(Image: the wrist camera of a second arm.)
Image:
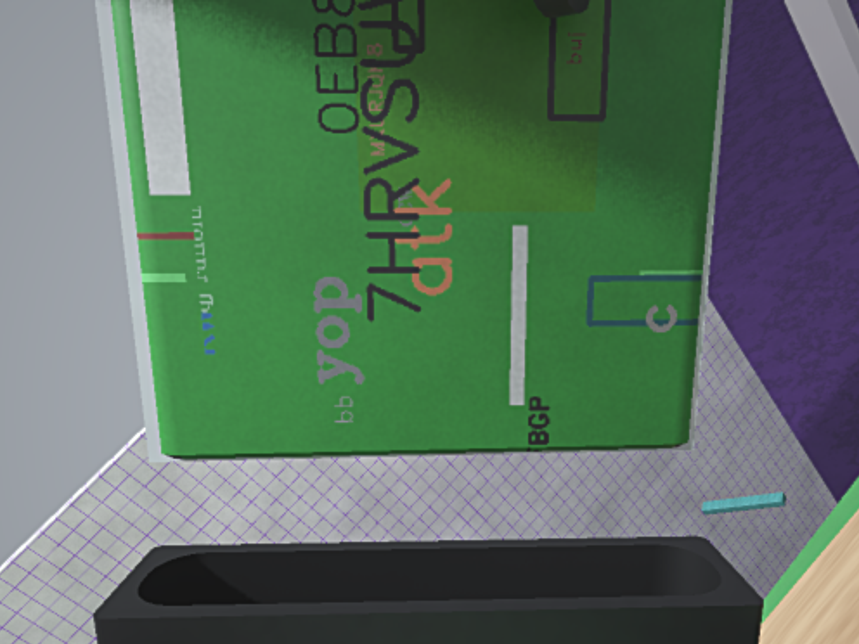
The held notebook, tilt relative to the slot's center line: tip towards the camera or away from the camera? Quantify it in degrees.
1 deg towards

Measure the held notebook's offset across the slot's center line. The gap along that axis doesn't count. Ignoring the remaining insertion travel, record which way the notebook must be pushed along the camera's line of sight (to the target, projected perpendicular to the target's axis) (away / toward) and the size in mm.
Toward, 8 mm

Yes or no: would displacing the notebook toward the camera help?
Yes

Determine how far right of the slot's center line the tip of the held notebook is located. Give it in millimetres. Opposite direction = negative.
0

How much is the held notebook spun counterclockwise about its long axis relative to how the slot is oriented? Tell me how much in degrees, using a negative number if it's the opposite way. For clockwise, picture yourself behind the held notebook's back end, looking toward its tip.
+2

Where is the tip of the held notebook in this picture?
x=430, y=446

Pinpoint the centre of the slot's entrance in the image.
x=433, y=572

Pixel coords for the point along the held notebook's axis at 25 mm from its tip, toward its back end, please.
x=428, y=290

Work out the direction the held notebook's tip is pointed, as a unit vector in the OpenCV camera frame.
[0.00, 0.97, 0.24]

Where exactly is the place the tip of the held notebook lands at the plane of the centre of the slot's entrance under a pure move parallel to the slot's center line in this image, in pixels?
x=431, y=550
